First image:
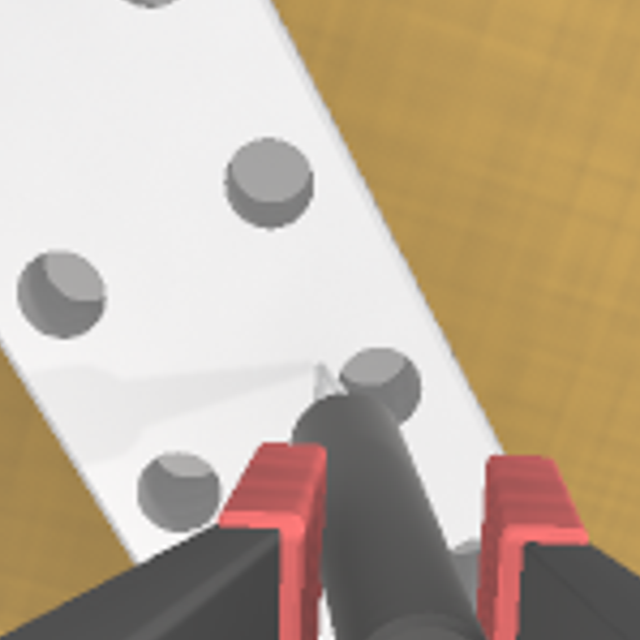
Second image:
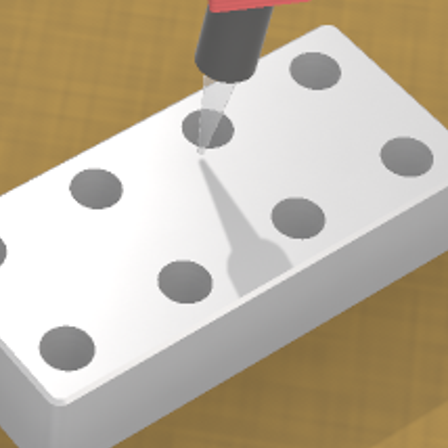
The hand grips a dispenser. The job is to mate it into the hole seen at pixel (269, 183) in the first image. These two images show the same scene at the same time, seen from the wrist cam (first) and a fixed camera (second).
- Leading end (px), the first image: (321, 368)
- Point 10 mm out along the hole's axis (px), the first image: (268, 192)
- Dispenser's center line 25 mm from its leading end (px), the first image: (342, 433)
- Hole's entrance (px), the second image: (96, 188)
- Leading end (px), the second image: (200, 152)
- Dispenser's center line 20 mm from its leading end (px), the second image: (217, 90)
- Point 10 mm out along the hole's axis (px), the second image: (99, 161)
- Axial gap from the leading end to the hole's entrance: 1.5 mm
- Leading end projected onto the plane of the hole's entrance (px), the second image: (200, 156)
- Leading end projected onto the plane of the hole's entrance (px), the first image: (321, 365)

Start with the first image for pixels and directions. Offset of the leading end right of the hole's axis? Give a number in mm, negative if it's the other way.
+7.0

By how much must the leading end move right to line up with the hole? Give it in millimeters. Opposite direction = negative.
-7.0

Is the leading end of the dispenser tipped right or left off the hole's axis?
Left

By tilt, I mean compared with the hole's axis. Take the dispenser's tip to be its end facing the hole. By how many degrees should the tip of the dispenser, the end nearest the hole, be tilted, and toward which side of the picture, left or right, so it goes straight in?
5° to the right

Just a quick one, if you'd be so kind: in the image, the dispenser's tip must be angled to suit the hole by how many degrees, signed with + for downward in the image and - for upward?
+7°

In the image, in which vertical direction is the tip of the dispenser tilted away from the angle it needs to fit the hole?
Up

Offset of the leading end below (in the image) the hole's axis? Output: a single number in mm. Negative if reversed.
+26.4
